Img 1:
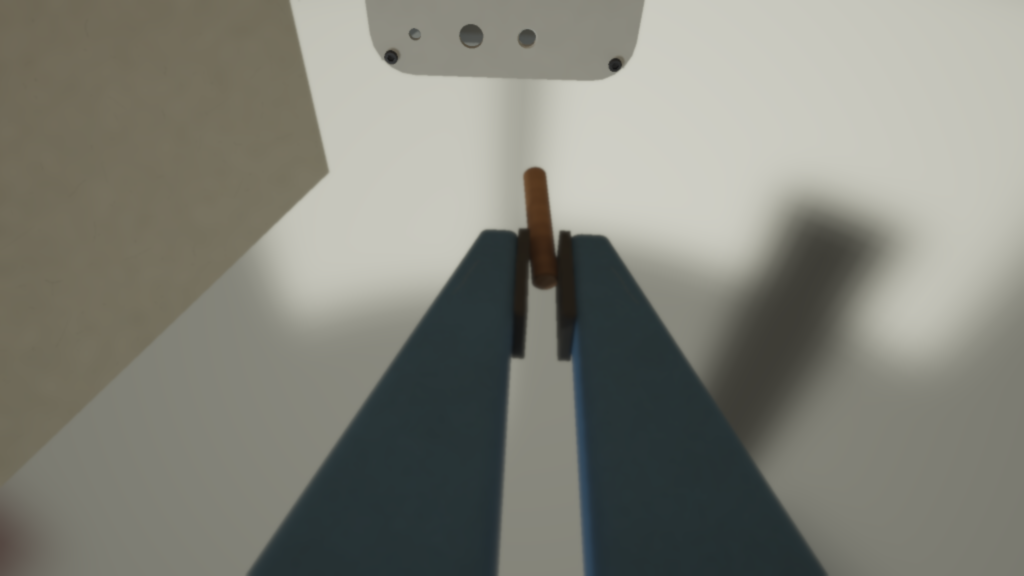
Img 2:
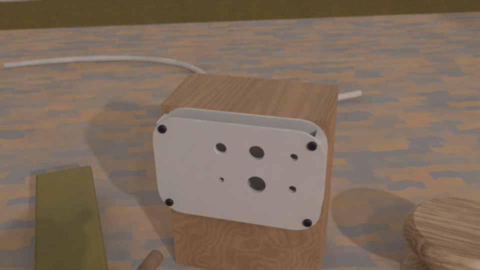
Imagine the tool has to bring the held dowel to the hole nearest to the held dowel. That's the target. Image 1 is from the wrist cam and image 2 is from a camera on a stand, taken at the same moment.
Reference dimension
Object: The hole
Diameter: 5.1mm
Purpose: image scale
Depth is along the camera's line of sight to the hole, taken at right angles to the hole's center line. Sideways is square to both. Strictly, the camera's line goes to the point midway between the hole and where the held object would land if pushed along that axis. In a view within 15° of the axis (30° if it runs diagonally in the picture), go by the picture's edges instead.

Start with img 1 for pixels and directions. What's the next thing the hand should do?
Tilt the held dowel's back end 7 deg towards the camera, pivoting on its tip. Move the held dowel 1 mm away from the camera. Then slide it straight in.
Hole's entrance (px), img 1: [527, 38]
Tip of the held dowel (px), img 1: [534, 174]
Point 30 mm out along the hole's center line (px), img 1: [529, 86]
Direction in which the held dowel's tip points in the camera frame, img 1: [-0.05, -0.79, 0.61]
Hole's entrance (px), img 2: [220, 148]
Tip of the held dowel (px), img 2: [157, 255]
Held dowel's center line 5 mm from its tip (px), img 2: [150, 264]
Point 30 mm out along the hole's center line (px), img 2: [198, 185]
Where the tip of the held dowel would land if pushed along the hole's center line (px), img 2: [220, 150]
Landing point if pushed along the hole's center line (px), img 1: [527, 35]
